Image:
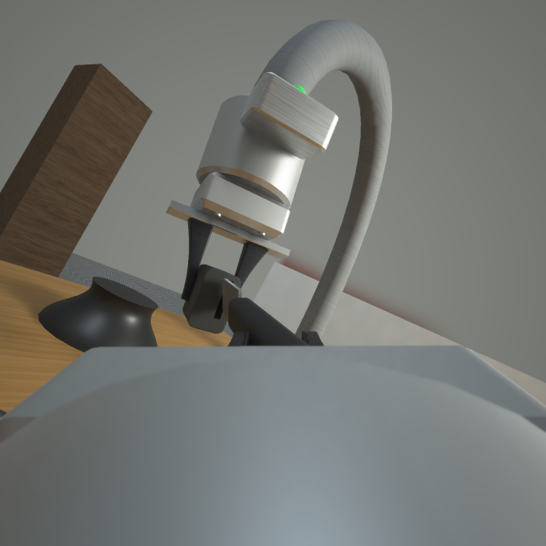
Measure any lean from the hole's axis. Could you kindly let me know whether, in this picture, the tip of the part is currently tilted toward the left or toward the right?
The tip is tilted toward the right.
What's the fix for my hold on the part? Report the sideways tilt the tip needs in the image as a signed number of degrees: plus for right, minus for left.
-4°
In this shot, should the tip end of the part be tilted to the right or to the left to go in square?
It should be tilted to the left.
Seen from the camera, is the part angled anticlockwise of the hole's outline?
Yes
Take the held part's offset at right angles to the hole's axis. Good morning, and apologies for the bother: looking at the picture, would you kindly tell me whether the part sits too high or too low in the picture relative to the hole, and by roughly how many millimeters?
Too high, by 3.2 mm
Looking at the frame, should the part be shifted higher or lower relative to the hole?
Lower
